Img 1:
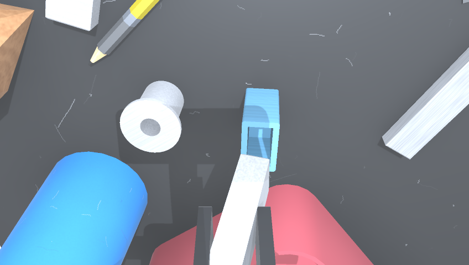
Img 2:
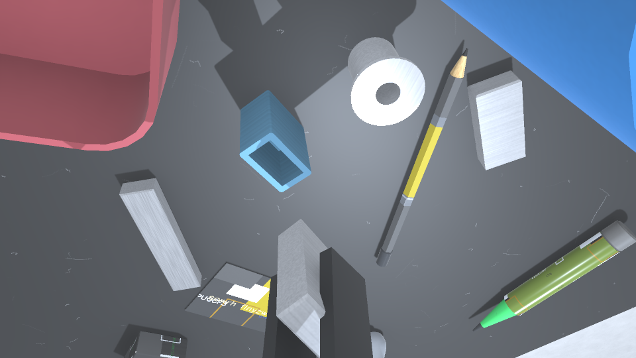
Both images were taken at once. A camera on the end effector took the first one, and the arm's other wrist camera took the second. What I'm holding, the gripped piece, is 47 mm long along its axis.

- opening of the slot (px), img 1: (259, 147)
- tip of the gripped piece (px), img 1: (255, 171)
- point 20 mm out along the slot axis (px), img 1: (258, 175)
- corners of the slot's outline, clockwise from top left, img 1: (247, 126), (273, 128), (270, 166), (246, 165)
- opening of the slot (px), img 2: (276, 164)
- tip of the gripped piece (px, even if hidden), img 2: (307, 246)
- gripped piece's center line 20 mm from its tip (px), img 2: (311, 276)
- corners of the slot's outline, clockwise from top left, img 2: (248, 155), (270, 140), (303, 172), (282, 186)
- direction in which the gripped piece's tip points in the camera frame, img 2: [-0.07, -0.32, 0.94]
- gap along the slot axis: 0.0348 m
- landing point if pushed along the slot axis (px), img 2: (298, 182)
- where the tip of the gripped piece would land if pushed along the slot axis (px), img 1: (258, 121)

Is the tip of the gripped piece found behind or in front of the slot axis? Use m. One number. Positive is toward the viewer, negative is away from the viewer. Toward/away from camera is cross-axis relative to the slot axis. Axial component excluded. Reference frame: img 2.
-0.0108

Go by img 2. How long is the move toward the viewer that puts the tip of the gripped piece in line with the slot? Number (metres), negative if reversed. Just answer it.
0.0108

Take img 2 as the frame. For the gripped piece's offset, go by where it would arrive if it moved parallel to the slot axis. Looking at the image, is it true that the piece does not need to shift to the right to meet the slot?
Yes

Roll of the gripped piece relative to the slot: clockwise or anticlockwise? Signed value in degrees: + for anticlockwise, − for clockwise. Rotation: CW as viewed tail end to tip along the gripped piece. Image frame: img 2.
1

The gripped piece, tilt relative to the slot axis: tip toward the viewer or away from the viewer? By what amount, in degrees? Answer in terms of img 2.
22° away

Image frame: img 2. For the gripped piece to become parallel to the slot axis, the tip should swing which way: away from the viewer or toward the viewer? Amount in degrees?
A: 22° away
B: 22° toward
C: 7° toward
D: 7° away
B

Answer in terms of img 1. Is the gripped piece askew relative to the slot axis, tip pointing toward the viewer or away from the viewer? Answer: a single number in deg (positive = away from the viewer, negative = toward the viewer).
-19

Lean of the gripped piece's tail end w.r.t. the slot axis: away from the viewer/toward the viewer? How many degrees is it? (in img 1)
19° away
